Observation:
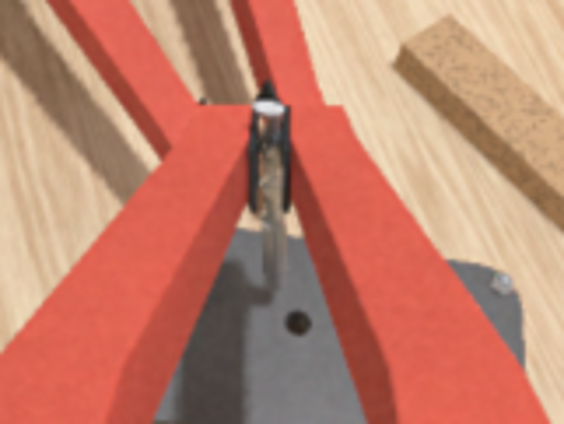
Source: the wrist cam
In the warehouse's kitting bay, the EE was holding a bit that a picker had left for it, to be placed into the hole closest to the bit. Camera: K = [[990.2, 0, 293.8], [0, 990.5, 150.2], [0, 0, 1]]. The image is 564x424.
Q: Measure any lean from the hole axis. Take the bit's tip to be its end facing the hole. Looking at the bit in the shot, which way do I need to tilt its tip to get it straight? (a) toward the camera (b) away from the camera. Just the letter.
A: a
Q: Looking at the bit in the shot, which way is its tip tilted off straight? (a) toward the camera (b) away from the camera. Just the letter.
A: b
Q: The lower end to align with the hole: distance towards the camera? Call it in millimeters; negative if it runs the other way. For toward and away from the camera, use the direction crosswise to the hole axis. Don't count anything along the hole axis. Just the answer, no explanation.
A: 3.3
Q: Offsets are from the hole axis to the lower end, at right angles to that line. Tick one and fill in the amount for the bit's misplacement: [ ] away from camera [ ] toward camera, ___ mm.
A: Away from camera, 3.3 mm
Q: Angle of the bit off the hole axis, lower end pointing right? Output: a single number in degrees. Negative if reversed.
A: 8
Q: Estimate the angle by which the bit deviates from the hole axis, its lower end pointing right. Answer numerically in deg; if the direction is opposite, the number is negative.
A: 8
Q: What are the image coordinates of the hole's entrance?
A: (298, 322)
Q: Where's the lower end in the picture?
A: (275, 282)
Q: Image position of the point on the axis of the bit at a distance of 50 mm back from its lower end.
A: (271, 179)
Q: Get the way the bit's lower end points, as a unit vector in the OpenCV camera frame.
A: [0.00, 0.51, 0.86]
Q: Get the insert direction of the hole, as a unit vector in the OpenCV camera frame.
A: [-0.17, 0.54, 0.83]
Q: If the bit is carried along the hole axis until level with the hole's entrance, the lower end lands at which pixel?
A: (270, 298)
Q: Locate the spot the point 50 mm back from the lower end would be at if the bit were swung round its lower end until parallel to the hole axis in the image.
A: (314, 172)
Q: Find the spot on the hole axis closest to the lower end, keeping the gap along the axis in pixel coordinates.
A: (304, 307)
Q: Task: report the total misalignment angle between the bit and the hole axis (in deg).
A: 10°
